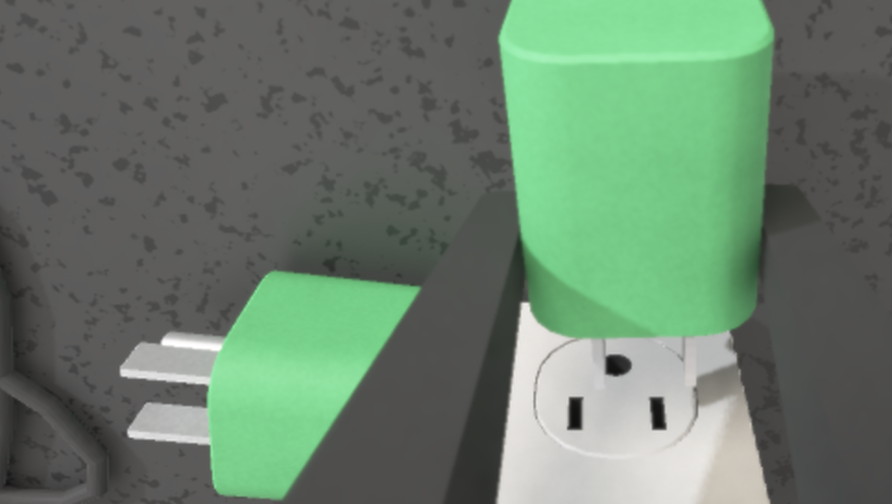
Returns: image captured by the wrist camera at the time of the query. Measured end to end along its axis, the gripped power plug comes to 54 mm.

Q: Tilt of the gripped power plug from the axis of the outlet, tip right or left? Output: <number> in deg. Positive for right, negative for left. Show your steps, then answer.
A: Tip at (644, 348)
50 mm back along its center line: (636, 34)
If it were straight, that would be at (663, 24)
The difference has a component of 26.0 px left
At about 8.28 px/mm, that's 26.0 / 8.28 = 3.1 mm
Its rear end leans asin(3.1 / 50) = 4° that way, so its tip points right
Answer: 4

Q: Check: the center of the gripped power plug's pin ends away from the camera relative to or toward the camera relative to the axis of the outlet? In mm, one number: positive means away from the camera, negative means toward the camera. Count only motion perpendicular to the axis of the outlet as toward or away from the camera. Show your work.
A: Tip at (644, 348), outlet at (616, 389)
Gap along the axis ≈ 11.8 mm
Pushed straight in, it lands at (640, 408)
Its miss has a component of 17.5 px toward the camera
Scale that way ≈ 4.5 px/mm
Offset = 17.5 / 4.5 = 3.9 mm
Answer: -3.9

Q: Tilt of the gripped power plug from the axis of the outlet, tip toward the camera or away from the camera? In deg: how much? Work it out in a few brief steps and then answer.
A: If it were straight, the gripped power plug would be seen about 51° from end-on
It's seen about 46° from end-on
Its rear end leans 51 - 46 = 5° toward the camera, so its tip points away from the camera
Answer: 5° away
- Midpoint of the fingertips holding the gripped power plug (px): (640, 198)
